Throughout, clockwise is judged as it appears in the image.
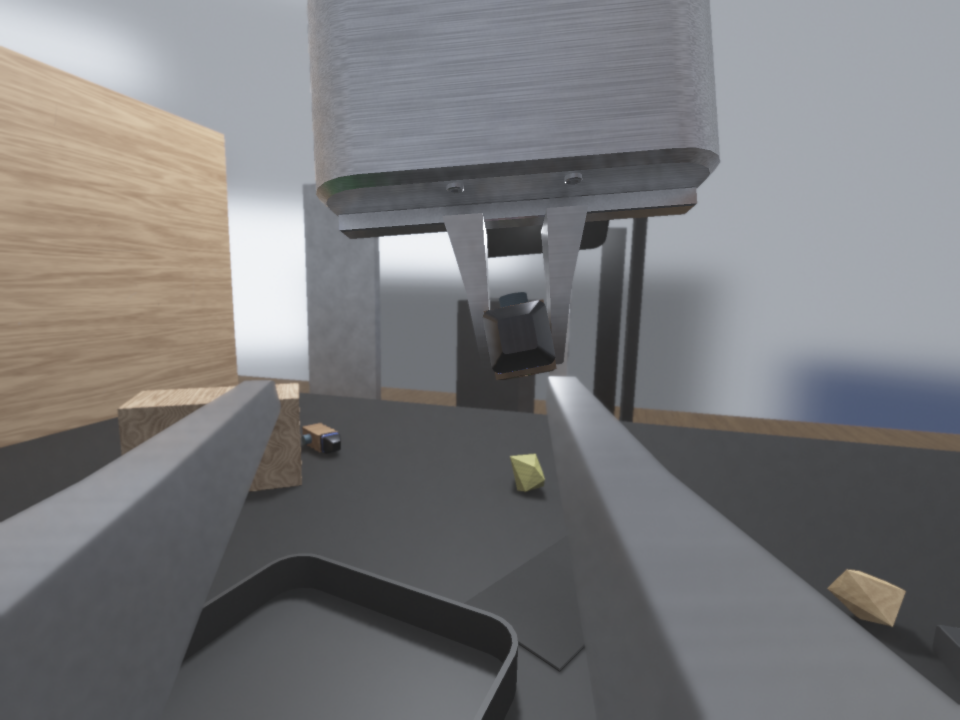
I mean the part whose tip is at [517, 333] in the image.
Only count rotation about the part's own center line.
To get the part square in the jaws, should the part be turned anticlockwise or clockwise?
clockwise
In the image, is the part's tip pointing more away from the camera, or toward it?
toward
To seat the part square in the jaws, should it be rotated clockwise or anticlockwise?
clockwise
